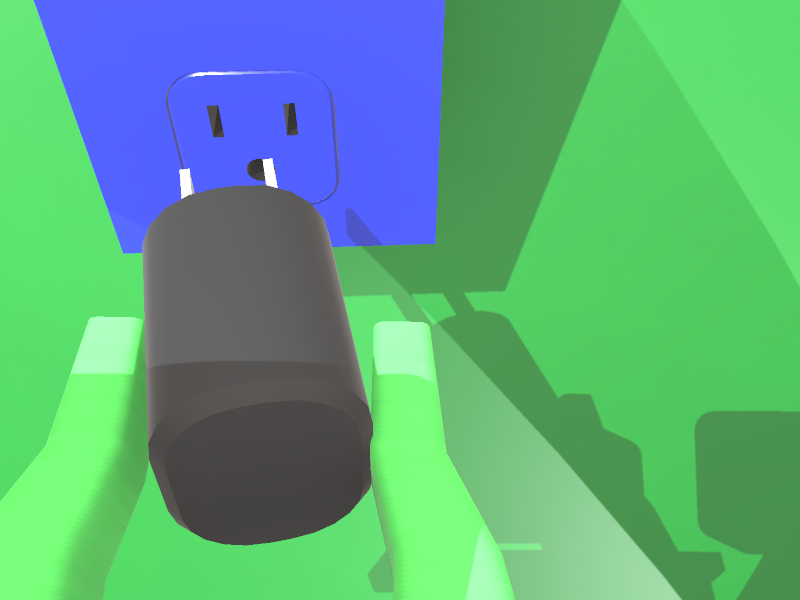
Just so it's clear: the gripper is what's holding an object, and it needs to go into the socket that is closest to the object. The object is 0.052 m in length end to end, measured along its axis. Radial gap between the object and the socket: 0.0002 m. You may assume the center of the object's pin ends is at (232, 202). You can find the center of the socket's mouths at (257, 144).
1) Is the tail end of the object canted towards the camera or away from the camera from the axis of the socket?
towards
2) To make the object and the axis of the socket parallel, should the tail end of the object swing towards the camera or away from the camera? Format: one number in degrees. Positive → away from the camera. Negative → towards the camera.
+4
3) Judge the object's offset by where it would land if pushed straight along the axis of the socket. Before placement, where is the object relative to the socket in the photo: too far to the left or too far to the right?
It's too far to the left.
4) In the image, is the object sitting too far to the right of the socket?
No
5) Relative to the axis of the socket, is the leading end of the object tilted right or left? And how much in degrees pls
9 deg left
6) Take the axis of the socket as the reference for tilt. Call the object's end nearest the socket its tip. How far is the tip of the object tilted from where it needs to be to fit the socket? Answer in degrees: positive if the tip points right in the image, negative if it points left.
-9°
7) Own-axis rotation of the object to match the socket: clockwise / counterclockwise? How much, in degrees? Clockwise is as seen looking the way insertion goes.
1 deg counterclockwise
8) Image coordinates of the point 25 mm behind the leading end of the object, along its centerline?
(248, 316)
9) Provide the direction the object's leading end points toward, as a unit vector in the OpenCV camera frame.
[-0.21, -0.73, 0.65]
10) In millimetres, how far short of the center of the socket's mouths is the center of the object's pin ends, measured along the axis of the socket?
16 mm
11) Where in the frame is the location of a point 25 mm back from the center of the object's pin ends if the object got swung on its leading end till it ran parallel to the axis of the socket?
(218, 323)
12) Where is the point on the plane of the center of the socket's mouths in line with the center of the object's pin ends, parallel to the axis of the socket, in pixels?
(240, 139)
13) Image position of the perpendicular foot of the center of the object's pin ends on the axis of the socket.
(250, 207)
